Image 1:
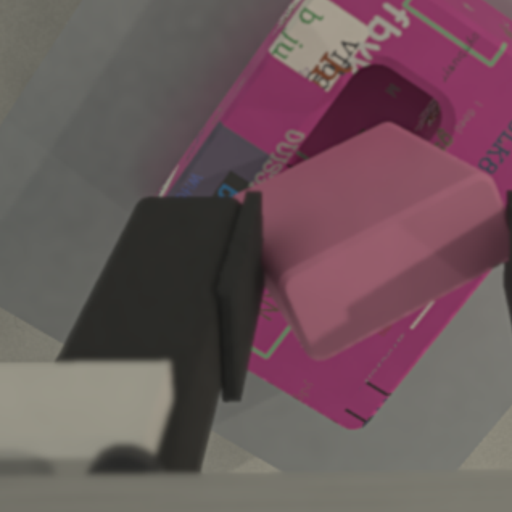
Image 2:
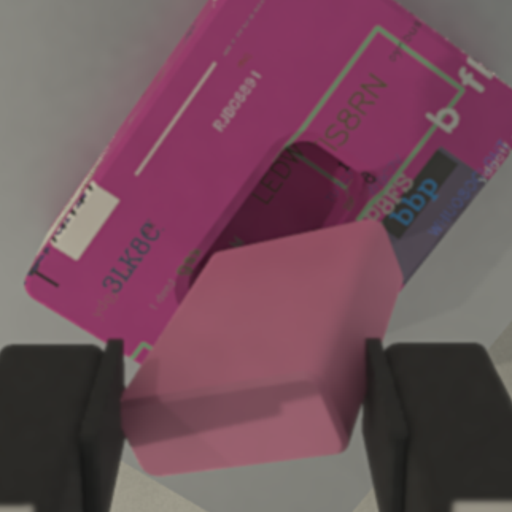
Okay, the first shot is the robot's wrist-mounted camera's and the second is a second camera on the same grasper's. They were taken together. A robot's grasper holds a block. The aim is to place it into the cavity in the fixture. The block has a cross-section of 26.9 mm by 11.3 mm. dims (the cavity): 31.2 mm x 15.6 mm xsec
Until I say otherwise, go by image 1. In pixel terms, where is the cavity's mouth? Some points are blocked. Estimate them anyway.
(351, 166)
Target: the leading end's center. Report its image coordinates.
(324, 192)
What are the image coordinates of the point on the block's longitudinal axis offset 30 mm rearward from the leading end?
(387, 251)
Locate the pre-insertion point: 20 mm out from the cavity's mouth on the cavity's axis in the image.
(344, 224)
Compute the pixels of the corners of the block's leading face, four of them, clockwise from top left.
(227, 202), (390, 123), (415, 183), (255, 264)
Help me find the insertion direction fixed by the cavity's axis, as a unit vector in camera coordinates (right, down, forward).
[-0.02, -0.27, 0.96]
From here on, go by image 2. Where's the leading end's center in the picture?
(305, 267)
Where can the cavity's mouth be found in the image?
(278, 244)
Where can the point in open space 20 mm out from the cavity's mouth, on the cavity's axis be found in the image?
(285, 296)
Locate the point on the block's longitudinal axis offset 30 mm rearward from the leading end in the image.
(242, 396)
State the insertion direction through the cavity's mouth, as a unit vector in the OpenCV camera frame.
[-0.05, -0.29, 0.96]
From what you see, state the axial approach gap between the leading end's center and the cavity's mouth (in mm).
9.8 mm
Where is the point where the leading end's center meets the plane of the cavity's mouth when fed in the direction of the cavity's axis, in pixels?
(301, 244)
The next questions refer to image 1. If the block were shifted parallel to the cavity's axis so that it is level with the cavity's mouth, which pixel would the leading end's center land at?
(328, 166)
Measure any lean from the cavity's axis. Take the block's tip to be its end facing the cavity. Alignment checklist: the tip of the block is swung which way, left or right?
left
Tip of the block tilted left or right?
Left
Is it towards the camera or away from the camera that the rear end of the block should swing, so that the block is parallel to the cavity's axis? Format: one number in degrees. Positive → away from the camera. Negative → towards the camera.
+13
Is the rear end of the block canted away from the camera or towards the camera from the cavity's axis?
towards
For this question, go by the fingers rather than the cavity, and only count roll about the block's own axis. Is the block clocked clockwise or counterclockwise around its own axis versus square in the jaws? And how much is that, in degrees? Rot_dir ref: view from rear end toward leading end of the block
counterclockwise, 23°
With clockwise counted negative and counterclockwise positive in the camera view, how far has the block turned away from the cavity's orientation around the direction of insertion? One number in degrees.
-34°
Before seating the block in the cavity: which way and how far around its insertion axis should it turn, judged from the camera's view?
counterclockwise 34°
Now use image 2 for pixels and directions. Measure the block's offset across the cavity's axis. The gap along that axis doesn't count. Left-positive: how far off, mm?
-3.4 mm
